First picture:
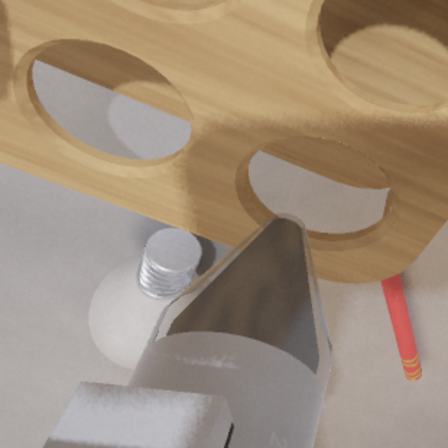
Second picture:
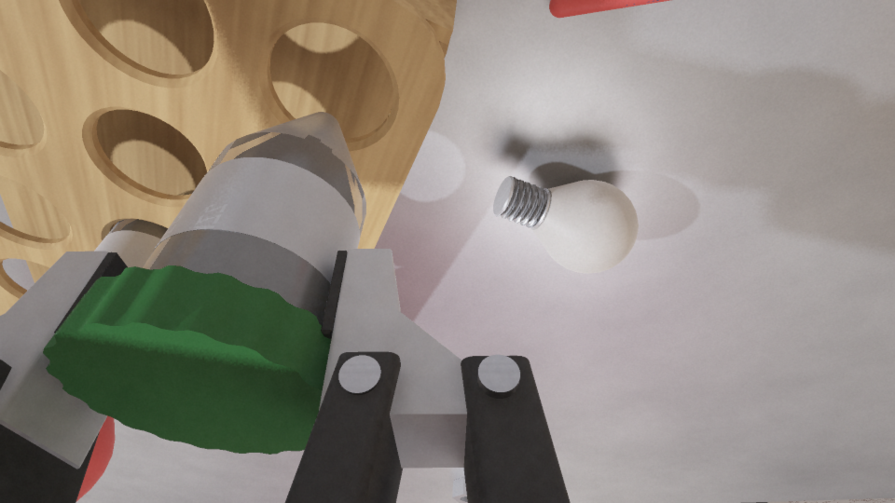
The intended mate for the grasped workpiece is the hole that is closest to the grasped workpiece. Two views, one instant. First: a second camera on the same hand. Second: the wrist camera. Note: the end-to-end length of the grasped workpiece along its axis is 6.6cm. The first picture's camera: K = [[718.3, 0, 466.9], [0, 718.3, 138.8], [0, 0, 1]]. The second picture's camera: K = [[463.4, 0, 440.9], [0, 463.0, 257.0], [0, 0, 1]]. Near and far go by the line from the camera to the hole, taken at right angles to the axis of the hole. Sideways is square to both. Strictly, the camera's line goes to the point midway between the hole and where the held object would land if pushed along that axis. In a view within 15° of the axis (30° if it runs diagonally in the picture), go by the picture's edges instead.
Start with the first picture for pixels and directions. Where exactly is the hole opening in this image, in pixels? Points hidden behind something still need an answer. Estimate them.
[317, 197]
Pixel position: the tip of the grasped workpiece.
[286, 225]
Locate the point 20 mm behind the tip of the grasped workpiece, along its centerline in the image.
[256, 315]
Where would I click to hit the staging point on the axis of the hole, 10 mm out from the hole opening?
[305, 236]
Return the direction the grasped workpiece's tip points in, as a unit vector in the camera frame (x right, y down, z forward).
[0.07, -0.66, 0.75]
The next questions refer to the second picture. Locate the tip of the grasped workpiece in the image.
[324, 125]
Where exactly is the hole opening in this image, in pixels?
[329, 92]
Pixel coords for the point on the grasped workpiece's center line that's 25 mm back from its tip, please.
[292, 196]
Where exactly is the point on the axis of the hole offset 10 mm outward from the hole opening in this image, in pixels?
[318, 114]
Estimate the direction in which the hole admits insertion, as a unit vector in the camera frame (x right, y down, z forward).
[0.07, -0.73, 0.68]
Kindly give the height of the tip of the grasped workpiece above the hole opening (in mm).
8
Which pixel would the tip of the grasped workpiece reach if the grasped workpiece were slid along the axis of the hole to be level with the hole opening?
[332, 108]
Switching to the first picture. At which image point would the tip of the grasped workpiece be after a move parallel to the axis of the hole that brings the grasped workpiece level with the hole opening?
[297, 195]
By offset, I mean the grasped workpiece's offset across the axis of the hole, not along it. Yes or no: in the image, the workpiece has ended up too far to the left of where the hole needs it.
Yes
